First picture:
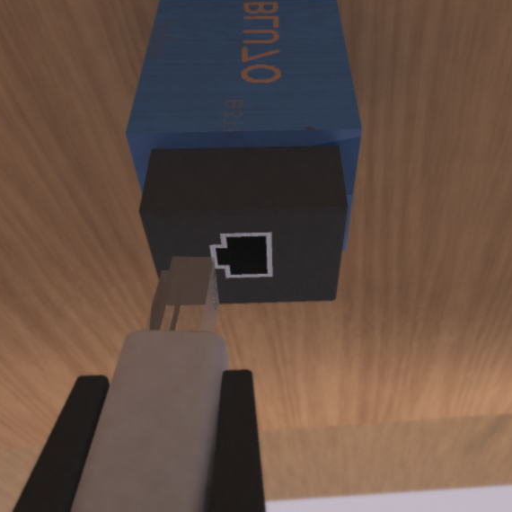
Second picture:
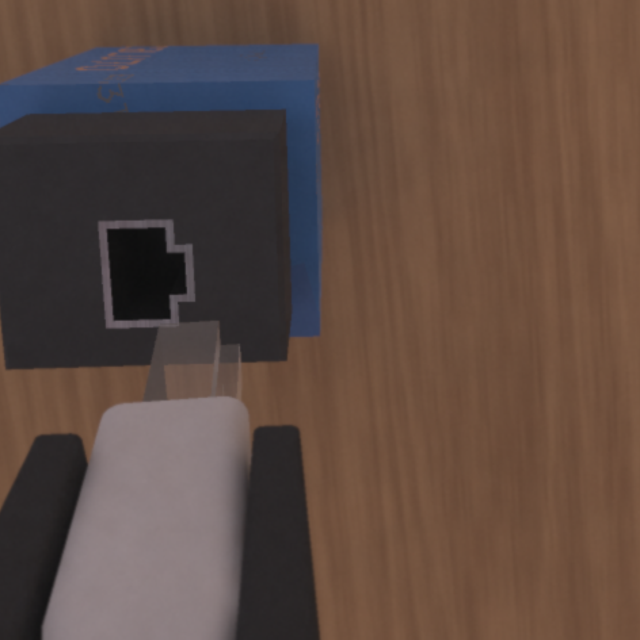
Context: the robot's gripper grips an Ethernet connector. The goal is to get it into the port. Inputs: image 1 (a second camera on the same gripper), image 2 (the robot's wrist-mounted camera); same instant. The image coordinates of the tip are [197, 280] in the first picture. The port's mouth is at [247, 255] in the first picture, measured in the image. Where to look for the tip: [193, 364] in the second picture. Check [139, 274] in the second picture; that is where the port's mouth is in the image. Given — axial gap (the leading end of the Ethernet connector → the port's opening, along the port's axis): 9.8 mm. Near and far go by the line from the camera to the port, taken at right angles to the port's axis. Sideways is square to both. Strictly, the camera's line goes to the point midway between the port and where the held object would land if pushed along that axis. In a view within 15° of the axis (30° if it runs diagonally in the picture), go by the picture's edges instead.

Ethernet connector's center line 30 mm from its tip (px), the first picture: [157, 468]
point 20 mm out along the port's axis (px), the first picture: [245, 357]
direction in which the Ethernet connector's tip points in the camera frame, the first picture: [0.02, -0.60, 0.80]
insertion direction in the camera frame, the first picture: [-0.04, -0.71, 0.70]
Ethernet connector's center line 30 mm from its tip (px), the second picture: [161, 588]
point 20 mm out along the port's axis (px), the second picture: [95, 347]
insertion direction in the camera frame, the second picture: [-0.04, -0.19, 0.98]
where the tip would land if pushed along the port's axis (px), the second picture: [205, 327]
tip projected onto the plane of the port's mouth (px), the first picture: [201, 233]

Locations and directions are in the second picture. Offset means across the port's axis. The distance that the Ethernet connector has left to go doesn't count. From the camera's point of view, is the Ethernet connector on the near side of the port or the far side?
The far side.

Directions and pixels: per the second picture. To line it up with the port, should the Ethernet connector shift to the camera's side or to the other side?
the camera's side

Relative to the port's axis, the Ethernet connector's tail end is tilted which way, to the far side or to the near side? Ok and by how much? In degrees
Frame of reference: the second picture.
far side, 6°

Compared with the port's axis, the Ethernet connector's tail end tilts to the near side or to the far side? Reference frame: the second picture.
far side

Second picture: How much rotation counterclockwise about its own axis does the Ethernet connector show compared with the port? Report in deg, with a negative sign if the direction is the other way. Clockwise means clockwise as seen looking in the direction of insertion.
0

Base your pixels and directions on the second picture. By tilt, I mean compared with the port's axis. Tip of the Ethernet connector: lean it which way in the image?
Right

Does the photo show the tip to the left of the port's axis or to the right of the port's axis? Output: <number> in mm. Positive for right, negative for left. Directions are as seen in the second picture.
+10

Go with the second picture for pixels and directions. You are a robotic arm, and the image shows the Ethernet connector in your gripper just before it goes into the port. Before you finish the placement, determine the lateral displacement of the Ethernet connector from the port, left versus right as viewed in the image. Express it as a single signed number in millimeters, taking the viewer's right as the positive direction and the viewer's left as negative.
+10 mm
